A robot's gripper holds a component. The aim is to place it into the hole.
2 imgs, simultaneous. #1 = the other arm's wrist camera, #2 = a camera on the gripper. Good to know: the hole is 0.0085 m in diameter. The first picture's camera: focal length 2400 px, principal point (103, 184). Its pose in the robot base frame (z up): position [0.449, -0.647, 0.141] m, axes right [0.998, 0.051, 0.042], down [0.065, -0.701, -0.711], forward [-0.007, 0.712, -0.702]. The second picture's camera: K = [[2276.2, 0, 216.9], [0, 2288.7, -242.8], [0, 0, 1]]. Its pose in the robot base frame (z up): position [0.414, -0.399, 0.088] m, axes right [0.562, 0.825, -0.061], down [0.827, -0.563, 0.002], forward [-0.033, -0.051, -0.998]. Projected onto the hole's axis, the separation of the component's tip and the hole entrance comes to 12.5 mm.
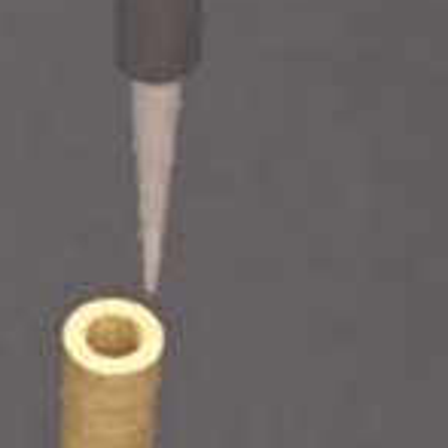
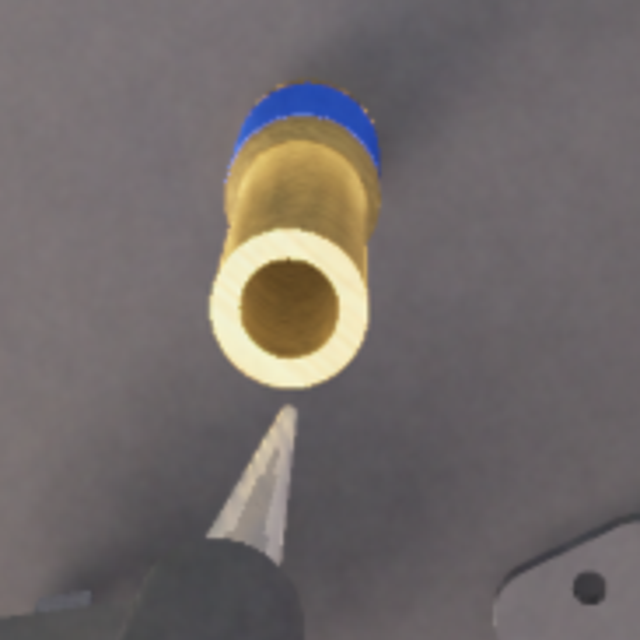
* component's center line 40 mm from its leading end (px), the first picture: (156, 72)
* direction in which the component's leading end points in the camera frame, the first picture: [0.00, 0.67, 0.74]
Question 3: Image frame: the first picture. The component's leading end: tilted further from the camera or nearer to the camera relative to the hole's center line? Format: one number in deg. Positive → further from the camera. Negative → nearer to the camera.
3
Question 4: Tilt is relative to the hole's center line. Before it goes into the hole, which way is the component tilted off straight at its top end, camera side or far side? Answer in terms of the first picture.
Camera side
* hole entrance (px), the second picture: (289, 308)
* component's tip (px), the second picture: (288, 414)
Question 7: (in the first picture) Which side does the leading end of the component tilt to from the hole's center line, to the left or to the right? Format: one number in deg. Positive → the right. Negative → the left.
2
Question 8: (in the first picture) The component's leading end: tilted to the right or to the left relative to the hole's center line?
right
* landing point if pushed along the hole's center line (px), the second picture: (293, 370)
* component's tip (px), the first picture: (150, 289)
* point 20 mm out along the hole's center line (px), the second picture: (281, 373)
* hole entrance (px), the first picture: (113, 336)
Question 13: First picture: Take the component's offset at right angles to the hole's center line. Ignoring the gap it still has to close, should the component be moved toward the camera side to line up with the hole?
No
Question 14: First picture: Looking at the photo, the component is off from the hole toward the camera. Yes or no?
Yes
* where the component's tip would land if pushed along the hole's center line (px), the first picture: (145, 353)
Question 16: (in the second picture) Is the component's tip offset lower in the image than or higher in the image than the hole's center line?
lower
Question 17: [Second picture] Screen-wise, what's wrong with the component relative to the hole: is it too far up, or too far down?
It's too far down on the screen.
